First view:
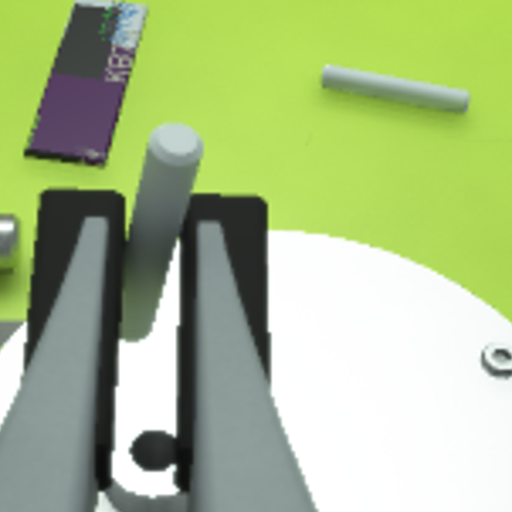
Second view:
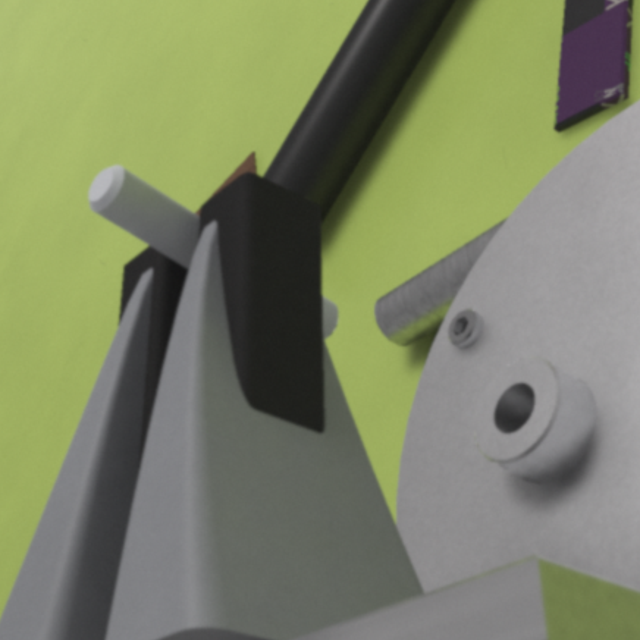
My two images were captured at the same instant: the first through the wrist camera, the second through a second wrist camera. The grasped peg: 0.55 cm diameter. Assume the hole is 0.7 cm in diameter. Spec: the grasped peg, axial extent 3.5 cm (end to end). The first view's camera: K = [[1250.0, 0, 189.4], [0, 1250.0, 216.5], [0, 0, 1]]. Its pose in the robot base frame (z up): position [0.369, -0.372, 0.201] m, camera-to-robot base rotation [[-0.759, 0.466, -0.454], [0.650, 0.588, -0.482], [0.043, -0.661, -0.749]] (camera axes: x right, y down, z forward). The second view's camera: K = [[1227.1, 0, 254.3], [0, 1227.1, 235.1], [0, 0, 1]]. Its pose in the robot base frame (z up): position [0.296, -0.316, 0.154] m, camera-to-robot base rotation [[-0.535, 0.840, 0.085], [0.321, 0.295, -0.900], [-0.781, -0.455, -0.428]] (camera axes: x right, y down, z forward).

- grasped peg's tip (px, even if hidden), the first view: (129, 326)
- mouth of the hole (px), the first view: (154, 450)
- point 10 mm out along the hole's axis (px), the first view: (156, 410)
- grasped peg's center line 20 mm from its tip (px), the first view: (154, 228)
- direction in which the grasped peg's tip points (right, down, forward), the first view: [-0.17, 0.60, 0.78]
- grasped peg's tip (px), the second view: (325, 325)
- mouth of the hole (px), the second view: (514, 408)
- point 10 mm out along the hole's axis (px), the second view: (458, 376)
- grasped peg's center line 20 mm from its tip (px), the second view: (204, 249)
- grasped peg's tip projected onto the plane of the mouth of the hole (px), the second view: (493, 418)
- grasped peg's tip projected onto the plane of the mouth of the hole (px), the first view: (128, 450)
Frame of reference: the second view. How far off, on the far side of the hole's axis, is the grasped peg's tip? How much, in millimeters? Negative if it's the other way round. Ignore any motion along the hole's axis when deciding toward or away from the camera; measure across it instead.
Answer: 2.6
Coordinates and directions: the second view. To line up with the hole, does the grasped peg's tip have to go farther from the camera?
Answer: no
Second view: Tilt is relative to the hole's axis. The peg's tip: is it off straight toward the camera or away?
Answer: Away, by 8°.
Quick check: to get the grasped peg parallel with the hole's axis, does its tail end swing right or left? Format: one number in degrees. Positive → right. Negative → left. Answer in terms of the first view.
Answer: -8
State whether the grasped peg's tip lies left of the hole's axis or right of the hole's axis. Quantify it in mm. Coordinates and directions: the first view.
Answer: 3.6 mm left
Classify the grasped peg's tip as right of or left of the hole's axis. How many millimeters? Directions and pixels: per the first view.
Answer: 3.6 mm left
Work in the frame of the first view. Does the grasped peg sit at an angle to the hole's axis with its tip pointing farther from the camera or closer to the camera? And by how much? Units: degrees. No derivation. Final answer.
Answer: 4 deg farther
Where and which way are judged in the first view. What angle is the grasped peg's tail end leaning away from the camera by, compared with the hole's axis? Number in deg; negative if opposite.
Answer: -4
